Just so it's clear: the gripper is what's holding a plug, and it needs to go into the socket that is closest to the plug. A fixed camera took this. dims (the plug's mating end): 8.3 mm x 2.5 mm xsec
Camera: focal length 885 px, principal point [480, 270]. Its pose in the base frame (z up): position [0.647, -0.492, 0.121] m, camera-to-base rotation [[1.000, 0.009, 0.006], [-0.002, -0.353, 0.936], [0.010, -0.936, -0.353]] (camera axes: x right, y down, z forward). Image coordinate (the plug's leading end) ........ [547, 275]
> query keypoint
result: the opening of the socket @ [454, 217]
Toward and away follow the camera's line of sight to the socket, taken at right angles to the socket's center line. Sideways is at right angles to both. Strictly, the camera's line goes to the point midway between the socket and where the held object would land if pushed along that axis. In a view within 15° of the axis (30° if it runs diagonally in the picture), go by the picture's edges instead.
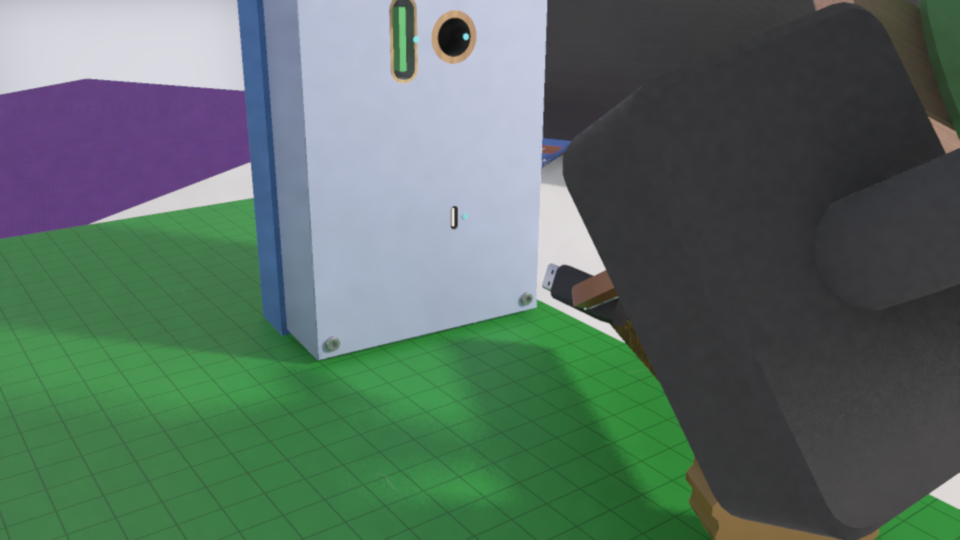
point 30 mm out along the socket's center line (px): [499, 240]

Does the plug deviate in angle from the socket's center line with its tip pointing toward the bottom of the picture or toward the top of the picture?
down

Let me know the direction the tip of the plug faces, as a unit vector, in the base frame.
[-0.53, 0.85, -0.05]

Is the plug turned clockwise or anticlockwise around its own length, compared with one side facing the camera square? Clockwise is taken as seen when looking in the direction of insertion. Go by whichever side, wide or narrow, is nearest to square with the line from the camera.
anticlockwise
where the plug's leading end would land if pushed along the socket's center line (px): [453, 225]
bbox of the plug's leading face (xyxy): [541, 262, 553, 288]
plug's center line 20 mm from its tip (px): [587, 293]
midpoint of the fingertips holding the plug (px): [593, 302]

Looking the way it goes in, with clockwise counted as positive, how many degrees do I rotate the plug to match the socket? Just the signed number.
-21
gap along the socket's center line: 59 mm
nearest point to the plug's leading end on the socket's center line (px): [548, 266]
